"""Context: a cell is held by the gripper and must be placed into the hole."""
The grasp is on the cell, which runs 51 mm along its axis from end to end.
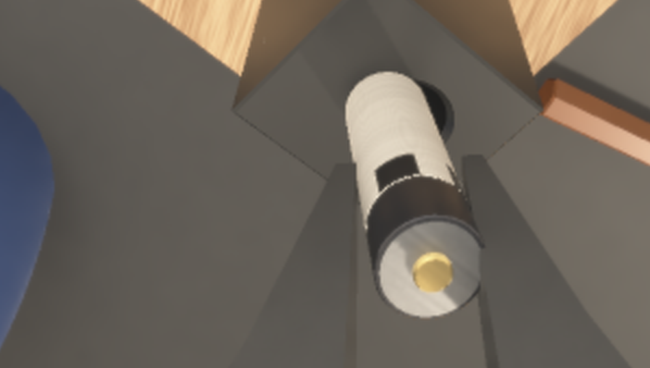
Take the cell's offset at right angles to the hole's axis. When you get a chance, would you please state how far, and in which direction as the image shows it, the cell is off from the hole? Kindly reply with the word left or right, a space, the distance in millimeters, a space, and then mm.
left 3.6 mm

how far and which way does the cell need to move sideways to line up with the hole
3.6 mm right
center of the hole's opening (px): [406, 121]

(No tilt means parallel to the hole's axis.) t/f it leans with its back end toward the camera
true
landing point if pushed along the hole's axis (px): [385, 105]

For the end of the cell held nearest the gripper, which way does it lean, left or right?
right

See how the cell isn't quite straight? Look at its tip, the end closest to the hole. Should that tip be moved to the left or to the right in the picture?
Right
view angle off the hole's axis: 33°
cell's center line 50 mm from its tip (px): [431, 269]

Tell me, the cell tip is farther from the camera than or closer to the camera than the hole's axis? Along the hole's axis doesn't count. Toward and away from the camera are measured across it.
closer
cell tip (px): [385, 109]
